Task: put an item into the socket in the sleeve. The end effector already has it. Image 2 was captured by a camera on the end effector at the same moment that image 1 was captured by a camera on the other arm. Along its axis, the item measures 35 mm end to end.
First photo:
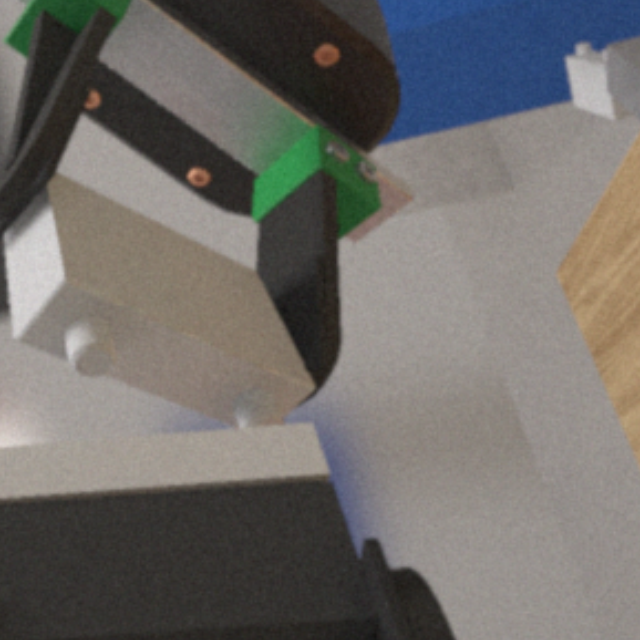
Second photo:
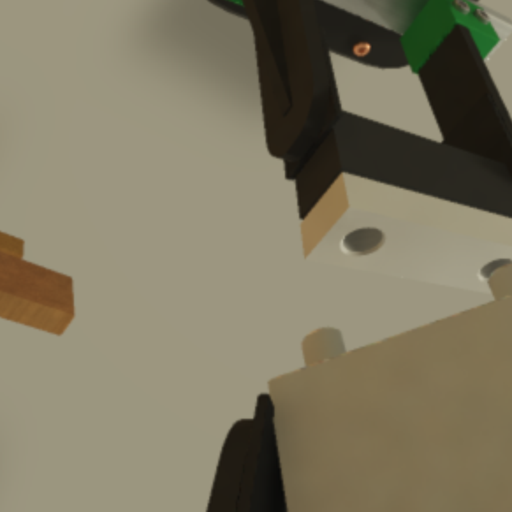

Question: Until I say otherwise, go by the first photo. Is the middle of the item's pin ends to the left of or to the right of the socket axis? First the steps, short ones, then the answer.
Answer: Leading end at (183, 399), socket at (132, 472)
Gap along the axis ≈ 10.3 mm
Pushed straight in, it lands at (195, 464)
Its miss has a component of 64.0 px to the right
Scale that way ≈ 7.98 px/mm
Offset = 64.0 / 7.98 = 8.0 mm
Answer: Right
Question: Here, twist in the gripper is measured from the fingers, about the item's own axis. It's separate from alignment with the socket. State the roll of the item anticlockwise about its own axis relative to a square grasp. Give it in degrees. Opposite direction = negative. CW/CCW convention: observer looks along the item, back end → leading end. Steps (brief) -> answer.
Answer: Across its leading end, its midline runs from (170, 413) to (197, 385)
Square in the fingers, that would run from (170, 413) to (198, 386)
So it's rolled about 2° clockwise
Answer: -2
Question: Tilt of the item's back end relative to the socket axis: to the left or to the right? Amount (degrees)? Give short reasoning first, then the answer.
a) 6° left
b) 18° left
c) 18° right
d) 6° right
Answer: Leading end at (183, 399)
30 mm back along its center line: (139, 262)
If it were straight, that would be at (158, 259)
The difference has a component of 19.1 px to the left
At about 5.97 px/mm, that's 19.1 / 5.97 = 3.2 mm
Its back end leans asin(3.2 / 30) = 6° that way, so its leading end points to the right
Answer: a
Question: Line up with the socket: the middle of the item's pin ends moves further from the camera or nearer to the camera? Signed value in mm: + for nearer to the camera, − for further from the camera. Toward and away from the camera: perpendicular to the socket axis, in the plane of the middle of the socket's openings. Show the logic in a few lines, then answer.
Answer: The first photo: leading end at (183, 399), socket at (132, 472)
The second photo: leading end at (414, 303), socket at (434, 257)
Let g be the gap along the axis, d the offset away from the first photo's camera, and s the offset to the right in the first photo
s ≈ 8.0 mm
In the first photo it looks 8.7 mm out along the axis: 0.81 g - 0.58 d + 0.03 s = 8.7
In the second photo it looks 5.6 mm out along the axis: 0.86 g + 0.34 d - 0.39 s = 5.6
Solving: g = 10.2 mm, d = -0.3 mm
Answer: -0.3
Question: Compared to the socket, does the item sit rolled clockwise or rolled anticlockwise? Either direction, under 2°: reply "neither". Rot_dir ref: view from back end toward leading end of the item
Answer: Anticlockwise
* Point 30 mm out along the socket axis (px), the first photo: (115, 308)
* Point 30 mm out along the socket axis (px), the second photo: (491, 441)
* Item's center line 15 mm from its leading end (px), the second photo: (449, 402)
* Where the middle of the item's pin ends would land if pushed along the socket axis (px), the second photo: (400, 247)
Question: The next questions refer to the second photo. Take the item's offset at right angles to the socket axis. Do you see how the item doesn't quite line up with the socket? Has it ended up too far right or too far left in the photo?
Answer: It's ended up too far left.
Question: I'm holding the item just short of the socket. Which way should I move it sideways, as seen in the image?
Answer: Right.
